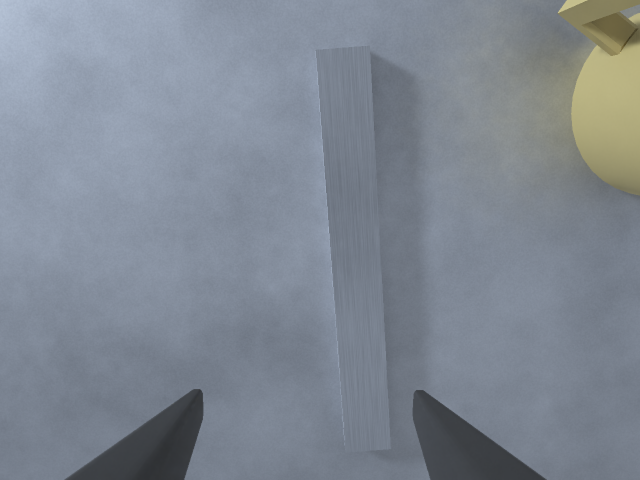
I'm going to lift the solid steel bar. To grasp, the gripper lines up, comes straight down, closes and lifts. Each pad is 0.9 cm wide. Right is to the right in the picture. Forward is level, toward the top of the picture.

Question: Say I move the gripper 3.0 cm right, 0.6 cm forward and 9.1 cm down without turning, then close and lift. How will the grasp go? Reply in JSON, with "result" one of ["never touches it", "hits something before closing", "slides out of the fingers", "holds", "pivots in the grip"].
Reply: {"result": "holds"}

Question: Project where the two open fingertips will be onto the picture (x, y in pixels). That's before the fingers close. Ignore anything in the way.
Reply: [305, 288] and [440, 289]

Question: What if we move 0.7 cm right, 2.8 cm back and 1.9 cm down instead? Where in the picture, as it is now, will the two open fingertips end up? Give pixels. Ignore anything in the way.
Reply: [239, 447] and [420, 447]

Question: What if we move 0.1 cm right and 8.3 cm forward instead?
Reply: [189, 117] and [427, 120]

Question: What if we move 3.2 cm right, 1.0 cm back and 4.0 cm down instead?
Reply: [310, 370] and [475, 371]

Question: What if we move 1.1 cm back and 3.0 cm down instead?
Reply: [221, 385] and [396, 386]
